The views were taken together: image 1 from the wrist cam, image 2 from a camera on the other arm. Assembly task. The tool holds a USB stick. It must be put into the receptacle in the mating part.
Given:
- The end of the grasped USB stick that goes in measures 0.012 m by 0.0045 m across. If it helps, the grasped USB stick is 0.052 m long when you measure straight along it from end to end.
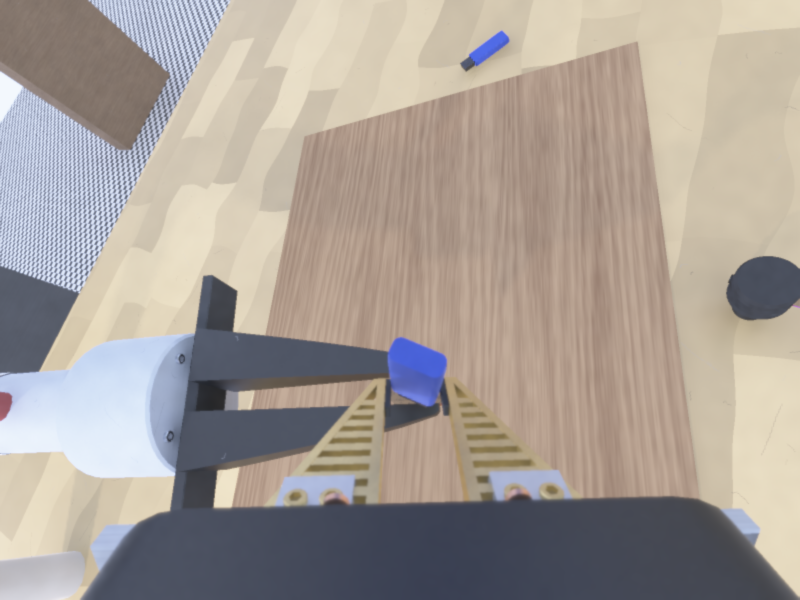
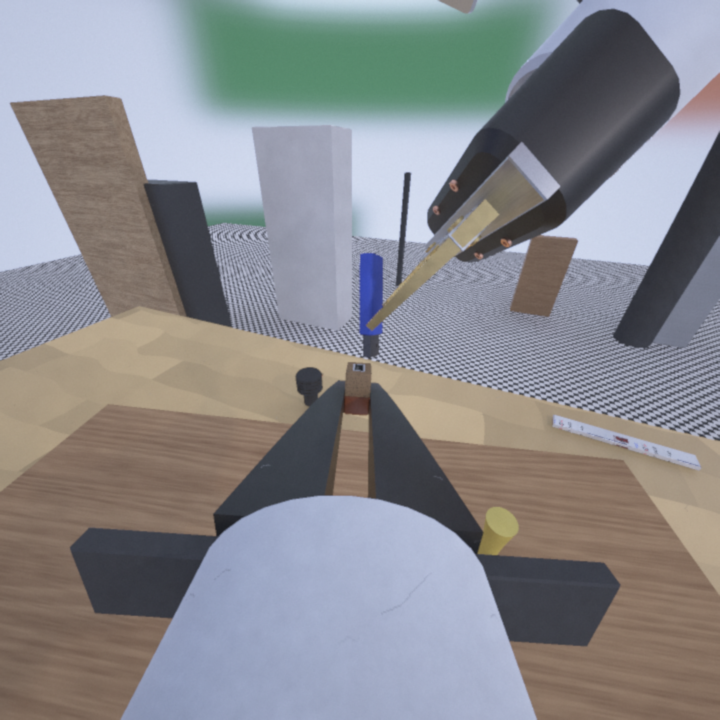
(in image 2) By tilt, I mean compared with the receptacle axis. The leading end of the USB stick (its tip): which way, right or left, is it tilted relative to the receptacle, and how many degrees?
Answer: Right, 3.9°
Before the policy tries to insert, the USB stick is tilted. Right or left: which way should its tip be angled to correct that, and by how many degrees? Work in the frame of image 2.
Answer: Left, 3.9 degrees
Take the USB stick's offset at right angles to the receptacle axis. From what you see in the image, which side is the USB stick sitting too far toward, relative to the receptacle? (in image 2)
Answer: The right
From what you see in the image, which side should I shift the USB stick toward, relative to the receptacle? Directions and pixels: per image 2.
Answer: The left
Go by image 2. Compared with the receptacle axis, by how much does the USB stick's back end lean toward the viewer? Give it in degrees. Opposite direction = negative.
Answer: -5.4
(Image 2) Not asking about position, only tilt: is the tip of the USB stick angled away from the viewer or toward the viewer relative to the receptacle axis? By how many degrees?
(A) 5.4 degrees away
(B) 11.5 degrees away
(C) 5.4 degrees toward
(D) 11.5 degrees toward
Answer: C
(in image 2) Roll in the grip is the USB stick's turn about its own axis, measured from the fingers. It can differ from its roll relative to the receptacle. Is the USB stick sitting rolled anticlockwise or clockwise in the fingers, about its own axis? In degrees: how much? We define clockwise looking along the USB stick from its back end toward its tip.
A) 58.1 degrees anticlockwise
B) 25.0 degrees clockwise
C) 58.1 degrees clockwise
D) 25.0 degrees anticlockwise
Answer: B
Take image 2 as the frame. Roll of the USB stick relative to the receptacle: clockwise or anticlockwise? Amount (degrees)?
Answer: Clockwise, 25.0 degrees
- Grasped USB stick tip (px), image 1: (414, 396)
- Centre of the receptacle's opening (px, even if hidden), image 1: (415, 383)
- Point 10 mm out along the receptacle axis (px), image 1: (413, 379)
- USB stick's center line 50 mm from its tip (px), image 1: (417, 359)
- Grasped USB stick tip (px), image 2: (371, 356)
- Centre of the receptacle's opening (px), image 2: (359, 367)
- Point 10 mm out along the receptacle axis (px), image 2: (360, 349)
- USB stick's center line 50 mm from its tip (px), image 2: (371, 260)
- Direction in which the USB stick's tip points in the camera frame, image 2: [0.00, 0.99, 0.16]
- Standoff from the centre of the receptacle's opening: 6.8 mm
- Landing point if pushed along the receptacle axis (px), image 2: (370, 368)
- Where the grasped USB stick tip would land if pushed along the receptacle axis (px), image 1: (415, 398)
